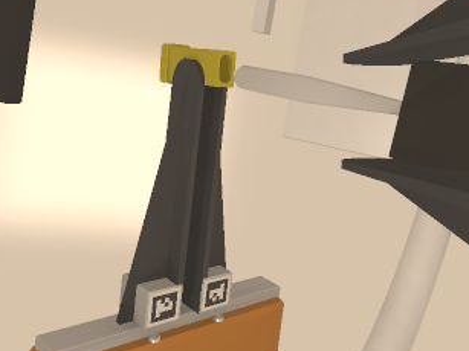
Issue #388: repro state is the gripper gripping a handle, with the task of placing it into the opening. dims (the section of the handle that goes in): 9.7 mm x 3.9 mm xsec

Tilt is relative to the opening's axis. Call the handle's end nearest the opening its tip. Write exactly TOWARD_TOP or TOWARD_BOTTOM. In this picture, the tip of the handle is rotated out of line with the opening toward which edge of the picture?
TOWARD_TOP

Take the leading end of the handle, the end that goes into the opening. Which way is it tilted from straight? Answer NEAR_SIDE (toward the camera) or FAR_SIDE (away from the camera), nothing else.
FAR_SIDE

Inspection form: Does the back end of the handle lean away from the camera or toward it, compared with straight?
The back end leans 6° toward the camera.

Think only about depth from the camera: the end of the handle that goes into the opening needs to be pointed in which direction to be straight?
Toward the camera

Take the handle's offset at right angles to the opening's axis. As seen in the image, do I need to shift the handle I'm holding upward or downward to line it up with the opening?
upward

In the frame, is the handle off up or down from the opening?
down

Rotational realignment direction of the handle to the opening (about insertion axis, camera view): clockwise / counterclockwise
counterclockwise

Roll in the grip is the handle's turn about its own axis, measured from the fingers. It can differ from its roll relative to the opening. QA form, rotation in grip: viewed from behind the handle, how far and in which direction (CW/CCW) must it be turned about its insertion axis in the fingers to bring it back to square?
10° CCW

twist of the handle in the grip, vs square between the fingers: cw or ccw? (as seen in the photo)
cw
